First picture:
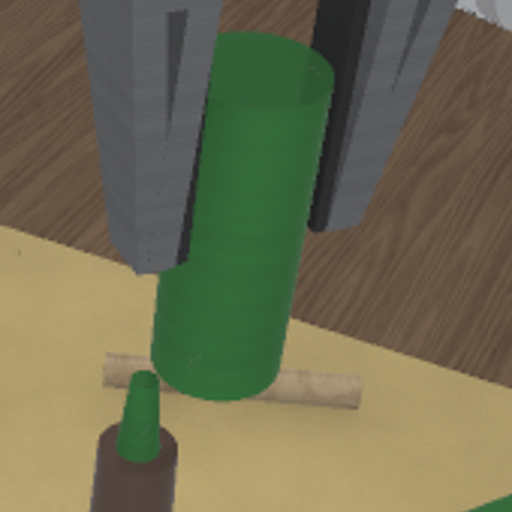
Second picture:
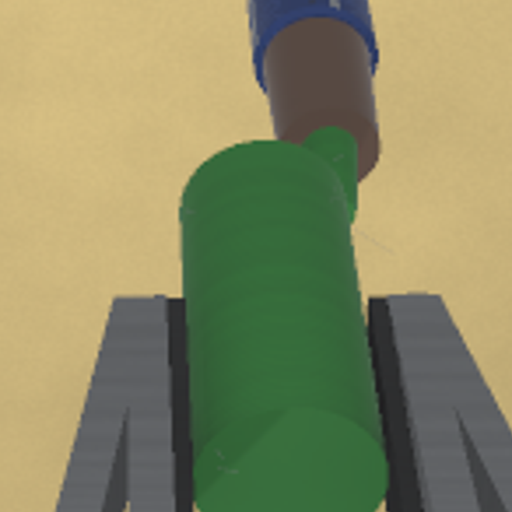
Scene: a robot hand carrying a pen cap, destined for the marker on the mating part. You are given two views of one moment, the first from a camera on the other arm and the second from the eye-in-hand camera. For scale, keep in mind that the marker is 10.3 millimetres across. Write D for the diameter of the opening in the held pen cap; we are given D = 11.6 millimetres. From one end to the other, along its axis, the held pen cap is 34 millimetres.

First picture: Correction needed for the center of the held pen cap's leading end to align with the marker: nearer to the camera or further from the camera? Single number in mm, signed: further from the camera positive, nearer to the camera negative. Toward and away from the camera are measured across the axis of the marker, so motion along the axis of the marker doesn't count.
-1
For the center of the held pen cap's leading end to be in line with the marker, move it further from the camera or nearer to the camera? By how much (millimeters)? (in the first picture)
nearer, 1 mm
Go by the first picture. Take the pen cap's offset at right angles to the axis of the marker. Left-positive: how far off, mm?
-7 mm
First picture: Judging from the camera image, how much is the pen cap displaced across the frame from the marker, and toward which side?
7 mm toward the right
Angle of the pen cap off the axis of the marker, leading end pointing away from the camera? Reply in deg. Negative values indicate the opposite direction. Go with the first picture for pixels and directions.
0
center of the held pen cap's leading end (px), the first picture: (214, 360)
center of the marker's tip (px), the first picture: (145, 379)
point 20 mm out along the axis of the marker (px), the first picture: (161, 223)
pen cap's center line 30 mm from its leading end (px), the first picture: (251, 109)
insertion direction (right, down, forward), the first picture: [-0.07, 0.67, 0.73]
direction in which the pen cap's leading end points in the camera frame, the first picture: [-0.07, 0.67, 0.73]
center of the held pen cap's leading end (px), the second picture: (262, 207)
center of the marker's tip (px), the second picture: (338, 214)
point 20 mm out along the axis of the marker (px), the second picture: (361, 362)
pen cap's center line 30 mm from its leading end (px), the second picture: (286, 444)
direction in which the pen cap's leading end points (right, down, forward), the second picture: [0.00, -0.62, 0.78]
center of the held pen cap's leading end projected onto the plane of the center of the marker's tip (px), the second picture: (260, 189)
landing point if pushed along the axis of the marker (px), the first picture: (212, 379)
